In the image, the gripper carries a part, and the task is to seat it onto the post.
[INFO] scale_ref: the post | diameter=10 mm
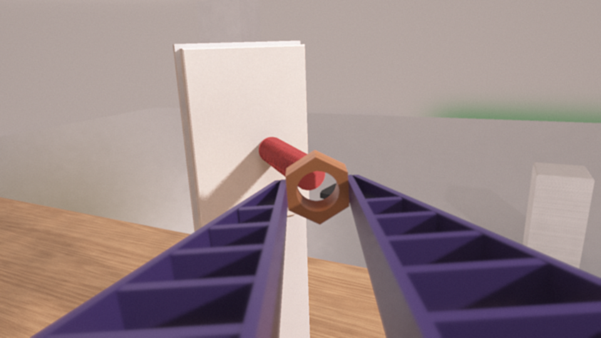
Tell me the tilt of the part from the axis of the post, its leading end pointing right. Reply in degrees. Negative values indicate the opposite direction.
23

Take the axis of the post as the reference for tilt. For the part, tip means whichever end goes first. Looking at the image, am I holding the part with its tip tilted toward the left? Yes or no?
No

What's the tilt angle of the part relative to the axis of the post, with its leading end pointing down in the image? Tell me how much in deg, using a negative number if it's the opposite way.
0

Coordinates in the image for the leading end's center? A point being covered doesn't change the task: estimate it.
[316, 181]

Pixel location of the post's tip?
[310, 175]

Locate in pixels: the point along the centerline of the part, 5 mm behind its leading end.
[317, 187]

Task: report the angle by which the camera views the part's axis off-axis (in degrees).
17

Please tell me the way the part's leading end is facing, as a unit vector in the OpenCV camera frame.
[0.00, -0.27, 0.96]

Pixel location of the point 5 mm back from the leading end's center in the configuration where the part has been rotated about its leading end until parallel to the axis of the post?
[324, 187]

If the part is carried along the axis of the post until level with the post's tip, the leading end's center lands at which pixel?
[309, 176]

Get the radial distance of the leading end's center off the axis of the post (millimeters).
0.7
